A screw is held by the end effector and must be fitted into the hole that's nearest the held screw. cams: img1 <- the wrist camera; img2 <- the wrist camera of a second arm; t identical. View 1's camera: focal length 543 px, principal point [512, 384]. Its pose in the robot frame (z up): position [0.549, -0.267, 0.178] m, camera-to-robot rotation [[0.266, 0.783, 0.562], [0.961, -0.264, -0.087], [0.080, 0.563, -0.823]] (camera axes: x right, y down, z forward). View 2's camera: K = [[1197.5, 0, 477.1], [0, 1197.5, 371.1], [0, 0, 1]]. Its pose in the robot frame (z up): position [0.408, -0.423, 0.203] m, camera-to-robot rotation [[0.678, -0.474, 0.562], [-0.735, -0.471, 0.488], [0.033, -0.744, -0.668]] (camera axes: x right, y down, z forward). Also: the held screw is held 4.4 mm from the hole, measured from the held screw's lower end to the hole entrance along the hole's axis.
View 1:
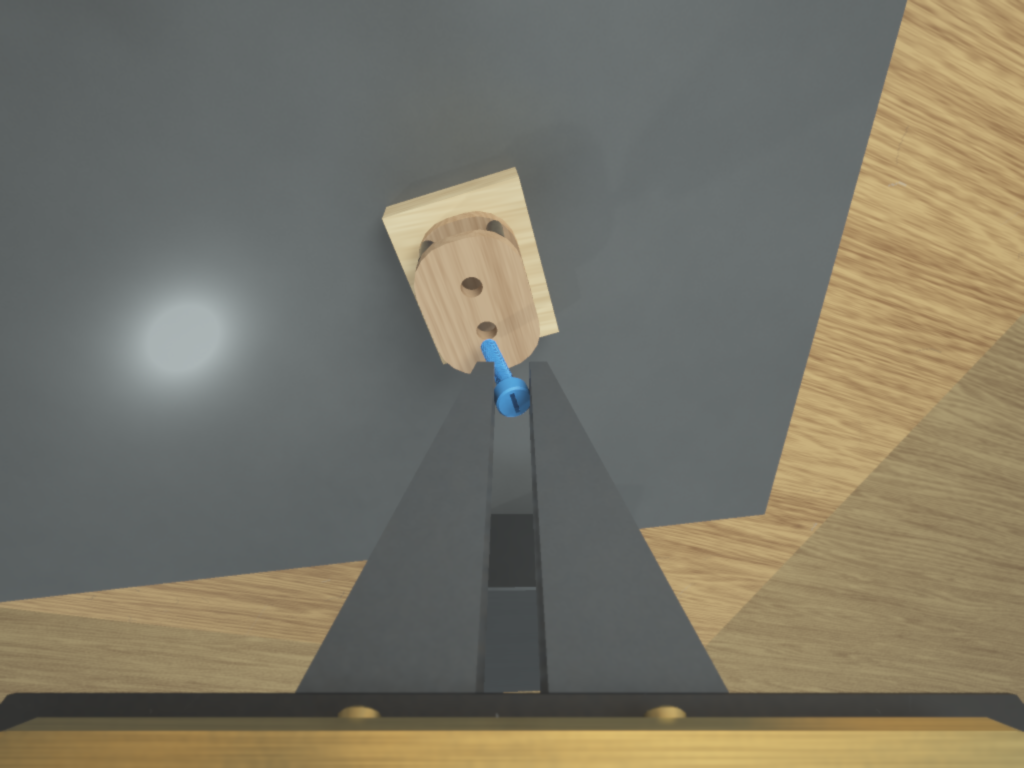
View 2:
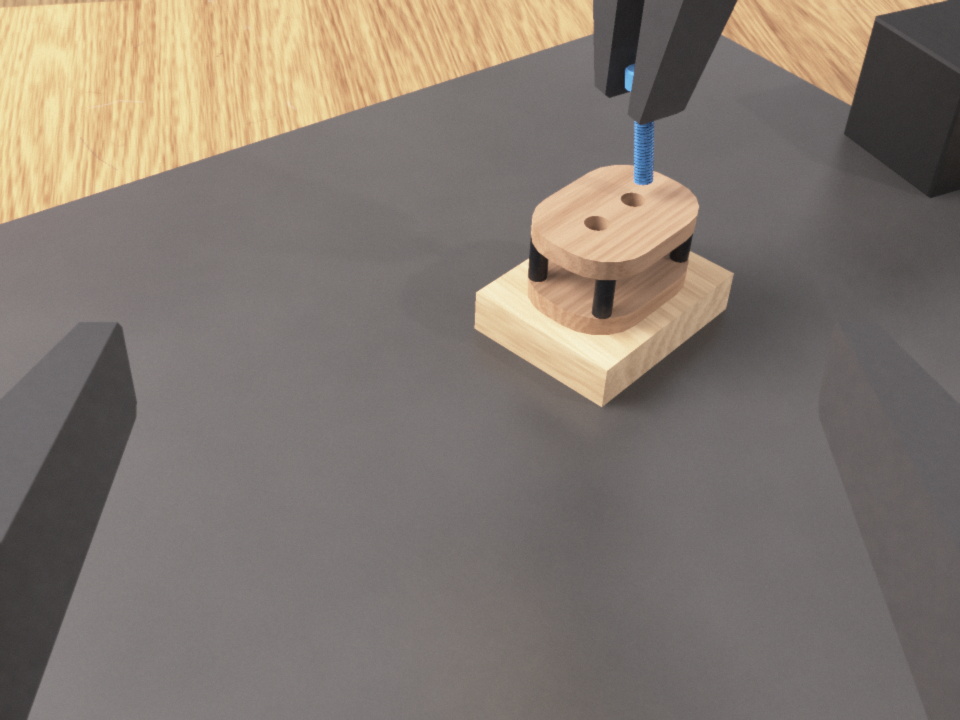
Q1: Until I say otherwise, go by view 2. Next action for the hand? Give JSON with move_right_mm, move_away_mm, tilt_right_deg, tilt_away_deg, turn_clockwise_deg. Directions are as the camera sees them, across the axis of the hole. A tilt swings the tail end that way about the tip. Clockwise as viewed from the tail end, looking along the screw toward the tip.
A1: {"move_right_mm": -1.9, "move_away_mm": -2.0, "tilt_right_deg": 7, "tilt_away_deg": -8, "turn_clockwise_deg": 0}
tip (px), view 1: [488, 346]
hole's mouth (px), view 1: [486, 330]
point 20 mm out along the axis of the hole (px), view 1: [489, 366]
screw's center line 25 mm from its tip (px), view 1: [510, 393]
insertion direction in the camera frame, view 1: [-0.08, -0.56, 0.82]
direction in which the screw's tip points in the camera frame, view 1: [-0.27, -0.55, 0.79]
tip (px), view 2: [643, 181]
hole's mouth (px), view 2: [633, 199]
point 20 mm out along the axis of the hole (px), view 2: [643, 130]
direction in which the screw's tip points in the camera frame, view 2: [0.06, 0.84, 0.54]
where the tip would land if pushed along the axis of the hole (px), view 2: [641, 196]
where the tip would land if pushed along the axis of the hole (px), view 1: [487, 338]

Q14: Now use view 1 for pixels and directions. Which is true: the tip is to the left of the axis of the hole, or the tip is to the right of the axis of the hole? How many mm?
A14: right, 0.1 mm
